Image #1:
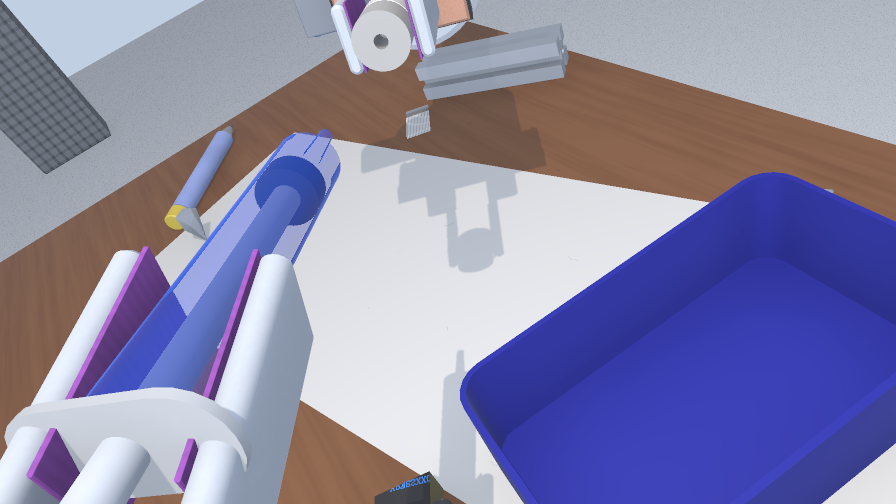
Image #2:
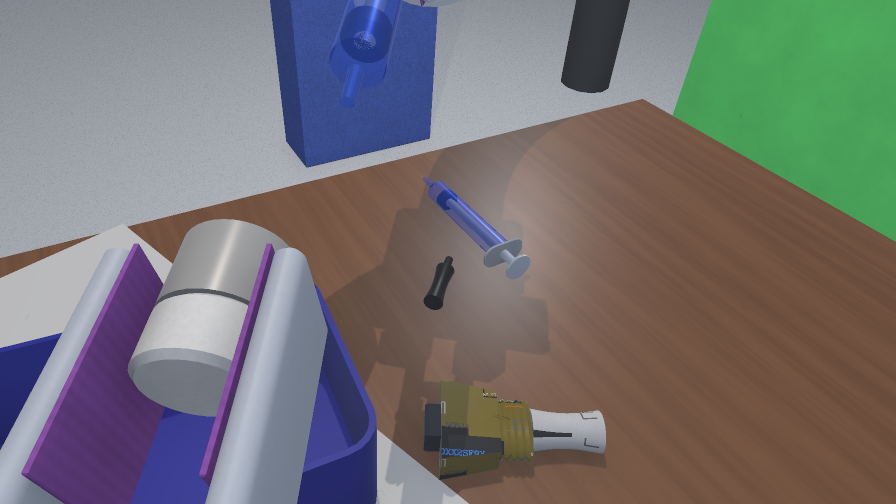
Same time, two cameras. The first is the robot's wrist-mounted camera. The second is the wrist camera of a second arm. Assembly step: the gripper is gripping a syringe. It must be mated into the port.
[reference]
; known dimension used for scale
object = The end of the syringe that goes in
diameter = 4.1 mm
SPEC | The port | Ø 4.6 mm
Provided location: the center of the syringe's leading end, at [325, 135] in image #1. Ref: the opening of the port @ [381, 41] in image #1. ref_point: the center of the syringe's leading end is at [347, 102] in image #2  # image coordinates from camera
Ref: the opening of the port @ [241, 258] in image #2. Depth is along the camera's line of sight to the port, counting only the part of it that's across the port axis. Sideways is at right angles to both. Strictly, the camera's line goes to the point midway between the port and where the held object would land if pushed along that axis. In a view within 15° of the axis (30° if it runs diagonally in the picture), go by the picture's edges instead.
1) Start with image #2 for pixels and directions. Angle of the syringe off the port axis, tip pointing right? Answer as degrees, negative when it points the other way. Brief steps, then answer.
Tip at [347, 102]
30 mm back along its center line: [367, 32]
If it were straight, that would be at [363, 35]
The difference has a component of 2.2 px right
At about 3.94 px/mm, that's 2.2 / 3.94 = 0.6 mm
Its back end leans asin(0.6 / 30) = 1° that way, so its tip points left
Answer: -1
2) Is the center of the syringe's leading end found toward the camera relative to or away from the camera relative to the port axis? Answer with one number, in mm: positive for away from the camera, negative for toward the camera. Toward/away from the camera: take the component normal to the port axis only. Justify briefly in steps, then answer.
Image #2: tip at [347, 102], port at [241, 258]
Image #1: tip at [325, 135], port at [381, 41]
Let g be the gap along the axis, d the offset away from image #2's camera, and s the offset to the right in image #2
s ≈ 10.7 mm
In image #2 it looks 40.9 mm out along the axis: 0.8 g - 0.6 d + 0.04 s = 40.9
In image #1 it looks -3.0 mm across the axis (right is positive): 0.9 d - 0.43 s = -3.0
Solving: g = 51.9 mm, d = 1.8 mm
Answer: 1.8
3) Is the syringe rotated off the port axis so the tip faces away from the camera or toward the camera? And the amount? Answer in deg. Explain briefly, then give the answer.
Tip at [347, 102]
30 mm back along its center line: [367, 32]
If it were straight, that would be at [363, 35]
The difference has a component of 4.7 px toward the camera
At about 3.46 px/mm, that's 4.7 / 3.46 = 1.4 mm
Its back end leans asin(1.4 / 30) = 3° that way, so its tip points away from the camera
Answer: away, 3°
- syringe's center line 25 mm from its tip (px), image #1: [296, 182]
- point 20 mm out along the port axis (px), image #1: [372, 62]
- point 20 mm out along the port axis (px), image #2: [269, 176]
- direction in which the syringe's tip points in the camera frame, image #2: [-0.07, 0.77, -0.63]
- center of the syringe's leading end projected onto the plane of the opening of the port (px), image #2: [303, 280]
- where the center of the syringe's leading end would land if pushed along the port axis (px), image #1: [359, 67]
